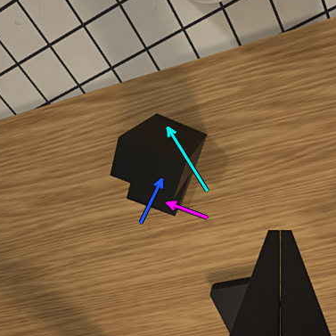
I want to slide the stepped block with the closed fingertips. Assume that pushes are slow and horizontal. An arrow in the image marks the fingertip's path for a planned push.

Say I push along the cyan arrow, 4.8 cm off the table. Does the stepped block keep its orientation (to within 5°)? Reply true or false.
false
